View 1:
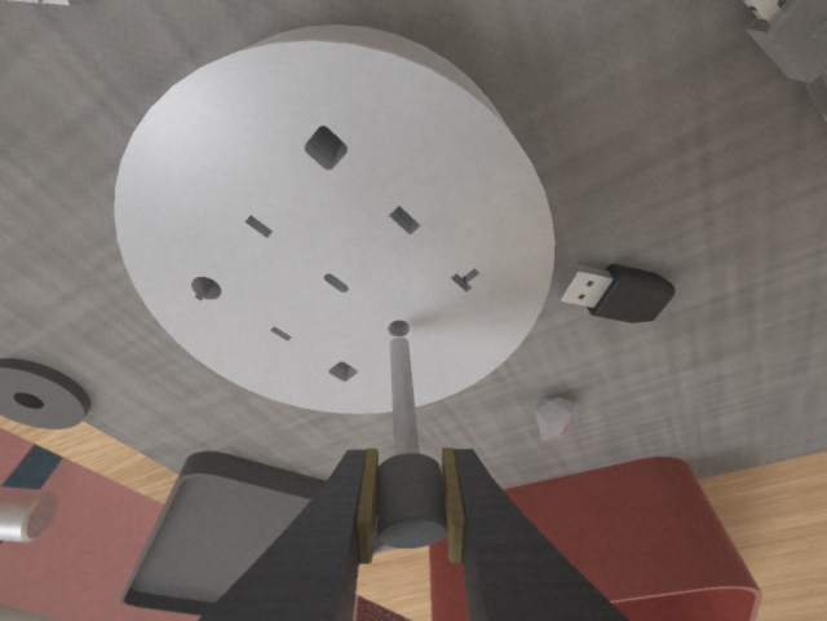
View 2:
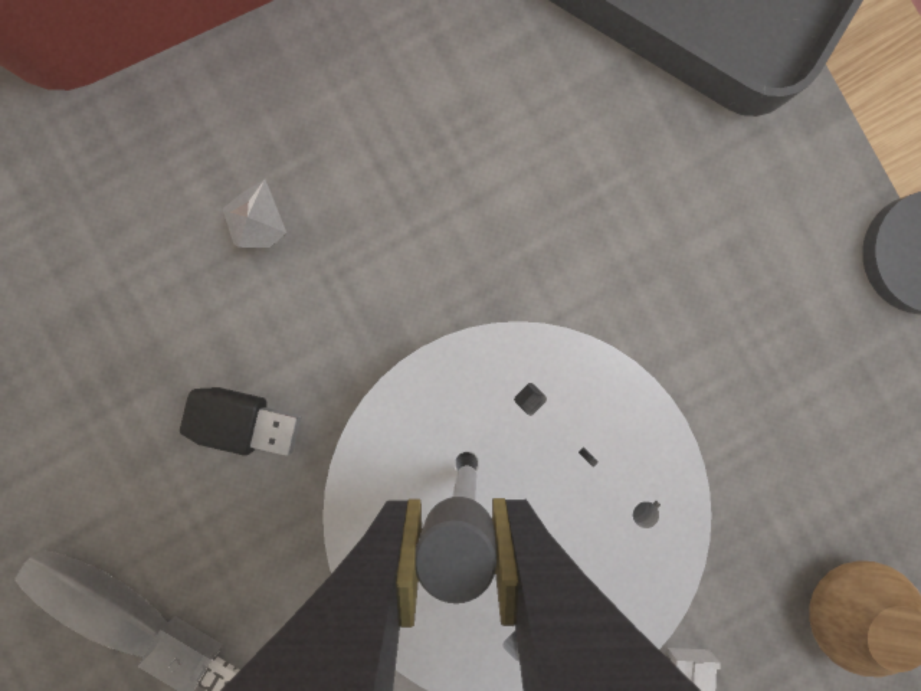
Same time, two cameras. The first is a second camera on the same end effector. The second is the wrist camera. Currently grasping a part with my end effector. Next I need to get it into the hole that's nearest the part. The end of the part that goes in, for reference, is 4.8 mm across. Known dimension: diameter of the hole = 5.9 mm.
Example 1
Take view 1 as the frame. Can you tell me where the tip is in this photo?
(399, 344)
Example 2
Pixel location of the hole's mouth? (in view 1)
(399, 329)
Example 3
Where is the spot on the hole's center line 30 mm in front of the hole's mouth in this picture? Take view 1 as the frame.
(397, 427)
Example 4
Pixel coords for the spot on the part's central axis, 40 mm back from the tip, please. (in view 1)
(410, 507)
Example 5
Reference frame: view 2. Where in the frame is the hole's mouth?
(466, 463)
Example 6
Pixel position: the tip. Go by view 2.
(466, 475)
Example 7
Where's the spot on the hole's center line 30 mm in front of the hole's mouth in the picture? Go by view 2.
(470, 503)
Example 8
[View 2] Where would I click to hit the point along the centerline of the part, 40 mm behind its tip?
(456, 549)
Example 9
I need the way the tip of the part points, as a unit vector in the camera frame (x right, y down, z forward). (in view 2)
[0.05, 0.01, 1.00]
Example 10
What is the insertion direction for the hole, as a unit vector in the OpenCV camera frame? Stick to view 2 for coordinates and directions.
[-0.01, 0.01, 1.00]
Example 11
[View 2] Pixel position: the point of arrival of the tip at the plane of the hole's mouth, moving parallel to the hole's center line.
(466, 468)
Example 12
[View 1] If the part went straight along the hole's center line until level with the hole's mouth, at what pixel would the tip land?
(399, 325)
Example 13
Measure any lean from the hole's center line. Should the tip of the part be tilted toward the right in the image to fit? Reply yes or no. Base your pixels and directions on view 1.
yes
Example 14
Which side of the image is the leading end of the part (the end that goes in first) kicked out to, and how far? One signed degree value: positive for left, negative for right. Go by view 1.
4°
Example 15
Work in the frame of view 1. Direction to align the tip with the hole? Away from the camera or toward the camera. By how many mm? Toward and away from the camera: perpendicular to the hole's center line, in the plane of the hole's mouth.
away, 1.2 mm
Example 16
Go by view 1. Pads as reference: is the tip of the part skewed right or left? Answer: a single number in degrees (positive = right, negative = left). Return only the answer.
-4
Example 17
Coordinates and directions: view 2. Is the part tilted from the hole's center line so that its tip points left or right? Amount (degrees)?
right, 4°
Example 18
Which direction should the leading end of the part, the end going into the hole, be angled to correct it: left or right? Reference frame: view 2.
left
